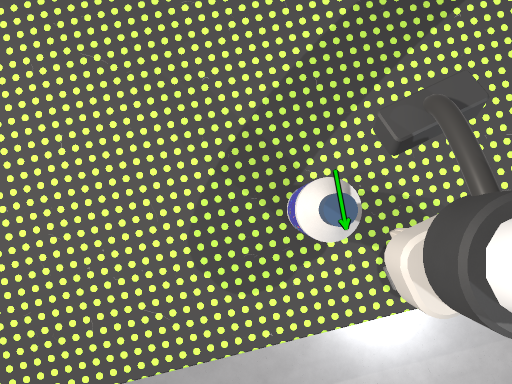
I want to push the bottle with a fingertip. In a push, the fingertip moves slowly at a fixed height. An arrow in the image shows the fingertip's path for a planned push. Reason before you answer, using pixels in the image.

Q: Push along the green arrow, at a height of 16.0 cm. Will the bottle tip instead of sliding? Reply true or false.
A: Center of mass: (320, 209)
Path: (335, 171) to (346, 228)
The push is 16.0 cm up, and the edge of the base is 3.1 cm past the center of mass.
Tipping takes table friction over about 0.2, and most tables have more.
Answer: true
